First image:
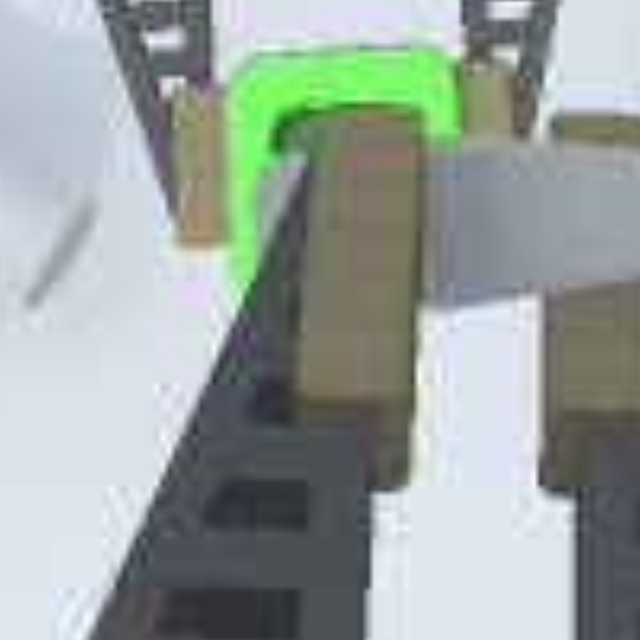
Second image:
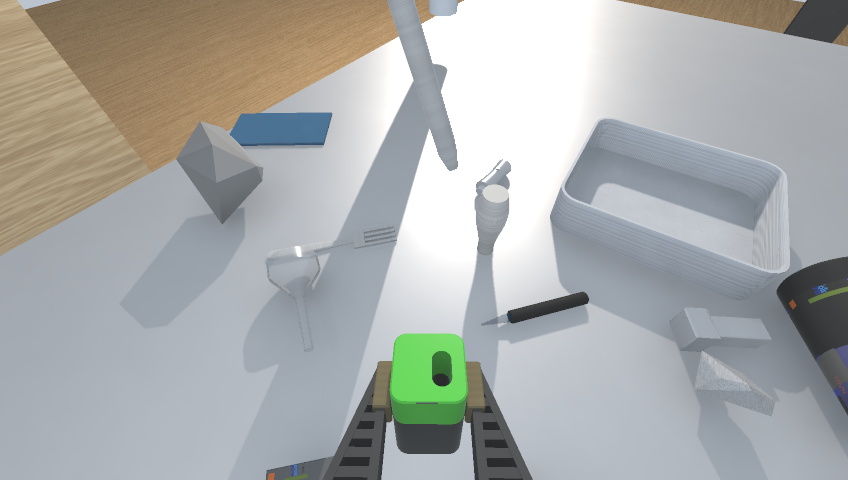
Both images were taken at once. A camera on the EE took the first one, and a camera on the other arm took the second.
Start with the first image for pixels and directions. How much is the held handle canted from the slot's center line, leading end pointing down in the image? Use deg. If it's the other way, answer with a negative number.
1
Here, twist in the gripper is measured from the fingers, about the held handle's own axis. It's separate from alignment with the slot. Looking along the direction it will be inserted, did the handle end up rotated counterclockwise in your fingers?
Yes
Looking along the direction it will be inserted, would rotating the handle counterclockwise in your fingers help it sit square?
No
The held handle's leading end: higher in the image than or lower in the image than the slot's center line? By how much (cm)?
0.50 cm lower
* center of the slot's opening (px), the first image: x=303, y=167
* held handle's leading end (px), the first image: x=267, y=229
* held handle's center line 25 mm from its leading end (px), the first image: x=374, y=224
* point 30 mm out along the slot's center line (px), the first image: x=290, y=163
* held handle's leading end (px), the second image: x=452, y=163
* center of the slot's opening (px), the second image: x=441, y=367
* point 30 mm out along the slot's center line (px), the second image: x=445, y=306
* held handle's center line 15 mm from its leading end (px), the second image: x=429, y=90
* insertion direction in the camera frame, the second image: [-0.01, 0.77, 0.64]
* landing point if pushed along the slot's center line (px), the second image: x=442, y=353
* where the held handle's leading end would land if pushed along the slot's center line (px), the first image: x=303, y=221
